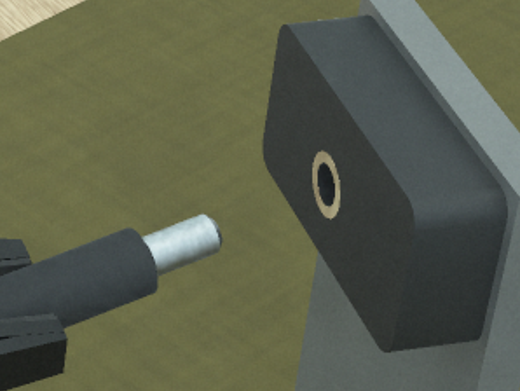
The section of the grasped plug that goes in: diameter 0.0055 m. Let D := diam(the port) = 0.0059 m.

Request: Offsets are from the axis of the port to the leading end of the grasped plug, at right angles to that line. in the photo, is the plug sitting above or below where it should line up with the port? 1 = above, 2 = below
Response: 2
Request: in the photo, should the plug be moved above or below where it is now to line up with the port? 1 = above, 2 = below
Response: 1
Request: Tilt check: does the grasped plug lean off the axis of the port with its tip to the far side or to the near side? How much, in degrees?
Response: far side, 3°
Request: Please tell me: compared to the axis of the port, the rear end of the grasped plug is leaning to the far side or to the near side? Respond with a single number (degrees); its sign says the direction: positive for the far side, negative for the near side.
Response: -3
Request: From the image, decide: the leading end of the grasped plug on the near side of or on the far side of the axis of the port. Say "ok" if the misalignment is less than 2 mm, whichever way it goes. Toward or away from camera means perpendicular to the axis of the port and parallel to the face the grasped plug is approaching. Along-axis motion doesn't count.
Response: ok
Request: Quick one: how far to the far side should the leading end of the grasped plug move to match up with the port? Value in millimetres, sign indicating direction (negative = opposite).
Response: 1.1
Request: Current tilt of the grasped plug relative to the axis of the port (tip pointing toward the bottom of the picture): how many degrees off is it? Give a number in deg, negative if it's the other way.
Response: -13
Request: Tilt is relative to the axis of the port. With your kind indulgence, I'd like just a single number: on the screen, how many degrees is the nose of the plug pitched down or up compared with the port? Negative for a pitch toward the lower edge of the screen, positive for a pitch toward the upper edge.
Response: +13°
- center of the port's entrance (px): (326, 184)
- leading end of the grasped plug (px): (214, 231)
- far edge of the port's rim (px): (317, 186)
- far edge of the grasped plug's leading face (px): (209, 232)
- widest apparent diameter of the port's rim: 45 px
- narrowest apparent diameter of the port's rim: 17 px
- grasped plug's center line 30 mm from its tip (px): (9, 311)
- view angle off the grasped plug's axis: 68°
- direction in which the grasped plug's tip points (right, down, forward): [0.92, -0.33, 0.22]
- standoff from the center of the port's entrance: 16.6 mm
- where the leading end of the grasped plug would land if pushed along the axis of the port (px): (334, 216)
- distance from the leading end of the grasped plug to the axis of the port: 4.5 mm
